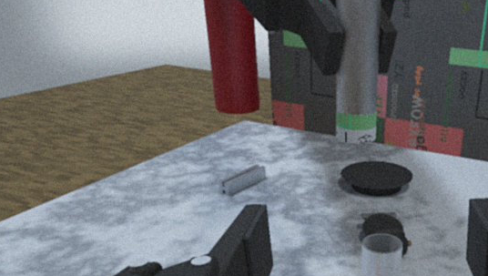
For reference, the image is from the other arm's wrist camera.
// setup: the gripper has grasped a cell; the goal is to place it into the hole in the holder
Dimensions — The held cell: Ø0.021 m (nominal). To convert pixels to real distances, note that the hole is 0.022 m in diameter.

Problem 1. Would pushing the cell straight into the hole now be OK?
No. Move the cell 17.5 mm right and 6.7 mm away from the camera. Then slide it straight in.
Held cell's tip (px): (356, 137)
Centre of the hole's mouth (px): (382, 243)
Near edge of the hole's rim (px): (382, 252)
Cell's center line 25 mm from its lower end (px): (356, 90)
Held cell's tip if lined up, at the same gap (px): (388, 135)
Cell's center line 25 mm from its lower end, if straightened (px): (357, 90)
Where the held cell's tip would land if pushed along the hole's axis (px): (353, 247)
